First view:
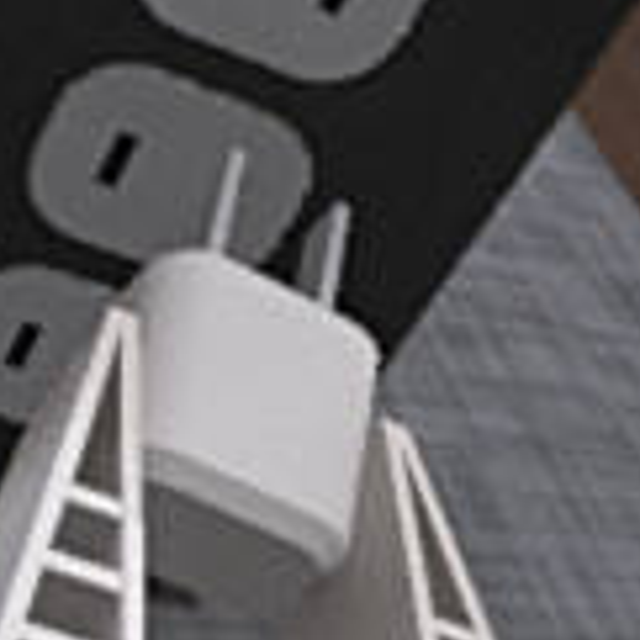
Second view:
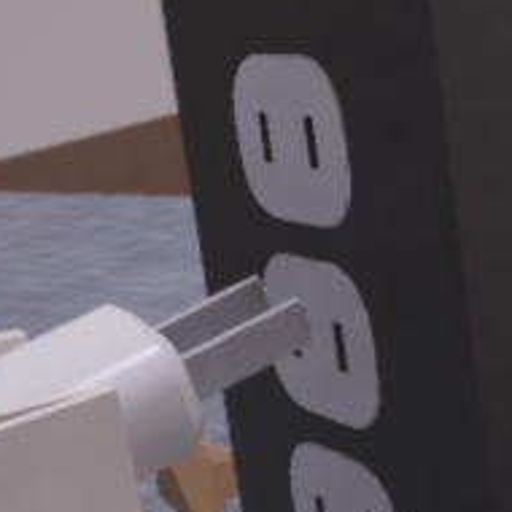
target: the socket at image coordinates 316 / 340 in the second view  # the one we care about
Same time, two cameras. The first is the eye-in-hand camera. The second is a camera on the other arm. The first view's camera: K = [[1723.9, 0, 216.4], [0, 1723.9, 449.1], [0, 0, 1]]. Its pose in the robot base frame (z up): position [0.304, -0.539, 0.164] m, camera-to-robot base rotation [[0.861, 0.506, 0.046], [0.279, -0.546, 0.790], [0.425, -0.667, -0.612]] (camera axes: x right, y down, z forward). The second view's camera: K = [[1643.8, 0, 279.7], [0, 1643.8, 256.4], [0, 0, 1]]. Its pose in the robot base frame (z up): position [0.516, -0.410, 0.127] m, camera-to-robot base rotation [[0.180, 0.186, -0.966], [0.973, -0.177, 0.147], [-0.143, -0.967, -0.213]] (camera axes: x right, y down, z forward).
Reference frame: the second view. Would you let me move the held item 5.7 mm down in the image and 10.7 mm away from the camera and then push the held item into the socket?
Not yet. Tilt the held item's tail end 11° up in the image and 10° toward the camera, pivoting on its tip. Roll it 4° counterclockwise, as seen from its tail end. Then make that move, and guide it straight in.
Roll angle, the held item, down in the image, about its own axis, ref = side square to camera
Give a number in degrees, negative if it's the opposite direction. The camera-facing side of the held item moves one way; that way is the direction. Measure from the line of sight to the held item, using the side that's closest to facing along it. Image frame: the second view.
24
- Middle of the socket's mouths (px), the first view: (169, 179)
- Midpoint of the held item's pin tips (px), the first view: (277, 193)
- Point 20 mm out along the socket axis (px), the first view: (170, 290)
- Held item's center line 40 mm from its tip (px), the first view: (212, 493)
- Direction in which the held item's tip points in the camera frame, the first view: [0.17, -0.78, 0.60]
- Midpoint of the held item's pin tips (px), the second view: (286, 306)
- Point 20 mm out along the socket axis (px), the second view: (193, 377)
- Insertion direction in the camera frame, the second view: [0.86, -0.23, 0.46]
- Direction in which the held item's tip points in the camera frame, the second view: [0.85, -0.43, 0.30]
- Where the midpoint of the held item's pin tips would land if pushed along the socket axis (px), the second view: (340, 291)
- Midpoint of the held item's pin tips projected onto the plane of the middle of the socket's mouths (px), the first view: (273, 147)
